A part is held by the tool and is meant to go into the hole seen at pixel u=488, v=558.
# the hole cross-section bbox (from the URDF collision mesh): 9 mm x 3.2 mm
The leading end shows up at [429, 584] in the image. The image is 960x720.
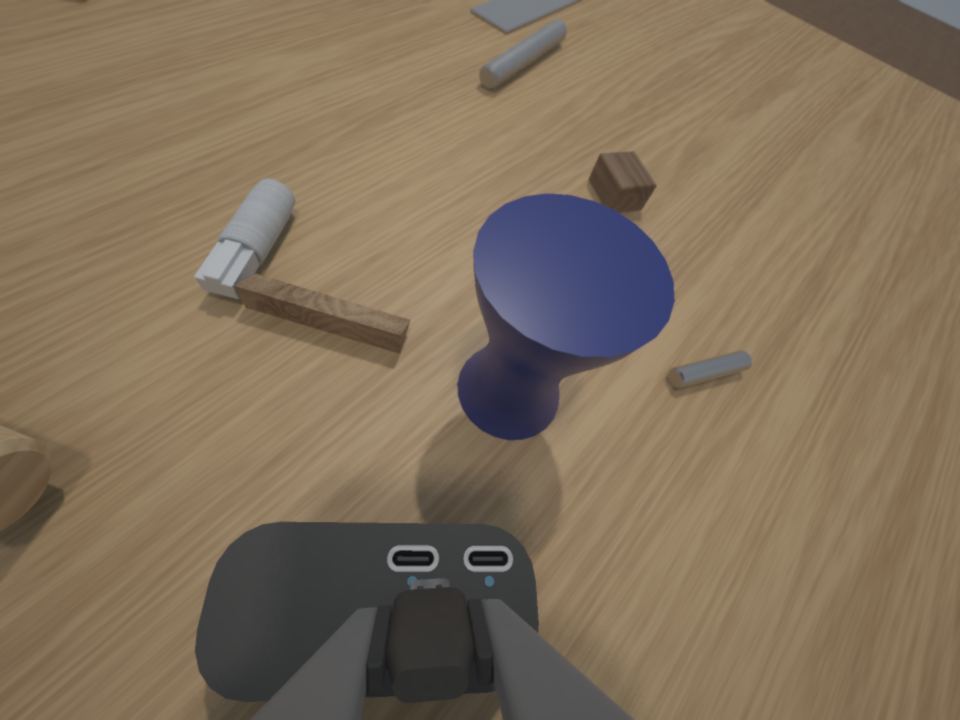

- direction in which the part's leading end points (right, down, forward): [-0.10, 0.02, 0.99]
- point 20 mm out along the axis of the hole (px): [508, 550]
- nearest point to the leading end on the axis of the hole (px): [490, 557]
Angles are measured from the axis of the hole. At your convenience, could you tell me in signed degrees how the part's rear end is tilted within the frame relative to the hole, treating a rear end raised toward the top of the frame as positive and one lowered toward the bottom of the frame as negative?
-27.2°
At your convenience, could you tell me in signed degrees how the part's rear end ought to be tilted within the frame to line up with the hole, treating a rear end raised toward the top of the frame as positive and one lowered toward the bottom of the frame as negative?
+27.2°
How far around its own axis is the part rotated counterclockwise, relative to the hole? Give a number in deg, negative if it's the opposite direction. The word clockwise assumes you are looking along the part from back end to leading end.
3.9
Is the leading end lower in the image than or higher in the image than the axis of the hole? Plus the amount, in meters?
0.0051 m lower
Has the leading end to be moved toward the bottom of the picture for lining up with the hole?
no
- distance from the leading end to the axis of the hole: 0.0137 m
